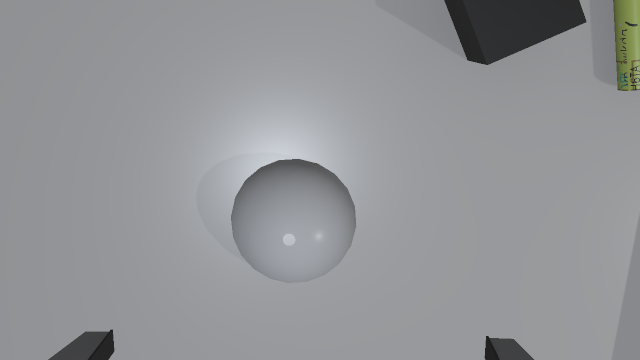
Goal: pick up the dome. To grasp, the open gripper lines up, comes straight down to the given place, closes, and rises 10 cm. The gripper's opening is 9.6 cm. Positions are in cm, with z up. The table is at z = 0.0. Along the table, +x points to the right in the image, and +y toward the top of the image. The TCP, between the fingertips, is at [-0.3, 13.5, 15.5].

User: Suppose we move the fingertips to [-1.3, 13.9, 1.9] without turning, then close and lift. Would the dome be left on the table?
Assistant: Yes.

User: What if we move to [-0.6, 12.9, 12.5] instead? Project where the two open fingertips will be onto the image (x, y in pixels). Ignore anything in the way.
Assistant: [139, 313] and [453, 318]
